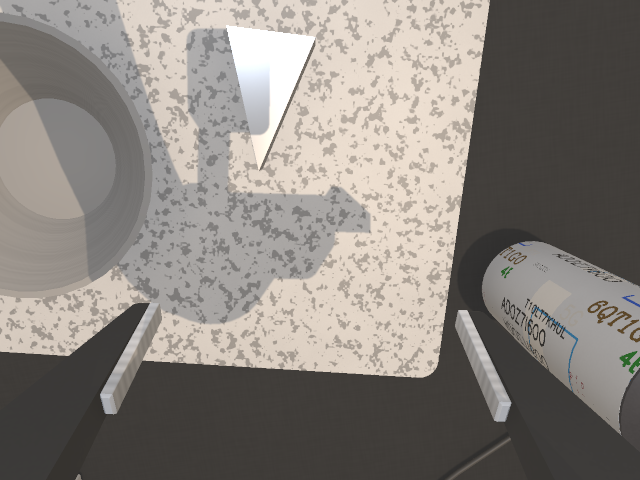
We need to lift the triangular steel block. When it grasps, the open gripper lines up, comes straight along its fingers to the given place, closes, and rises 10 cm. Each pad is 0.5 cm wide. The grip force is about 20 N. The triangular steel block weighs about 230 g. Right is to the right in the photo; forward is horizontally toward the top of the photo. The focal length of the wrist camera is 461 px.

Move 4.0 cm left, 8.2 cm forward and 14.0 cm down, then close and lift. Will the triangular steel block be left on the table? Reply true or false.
true

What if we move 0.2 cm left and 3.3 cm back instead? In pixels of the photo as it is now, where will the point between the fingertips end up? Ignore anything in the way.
(303, 442)

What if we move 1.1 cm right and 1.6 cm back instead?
(358, 376)

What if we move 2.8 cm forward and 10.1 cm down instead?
(311, 161)

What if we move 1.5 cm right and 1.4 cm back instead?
(376, 369)

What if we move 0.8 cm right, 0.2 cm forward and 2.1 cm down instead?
(341, 276)
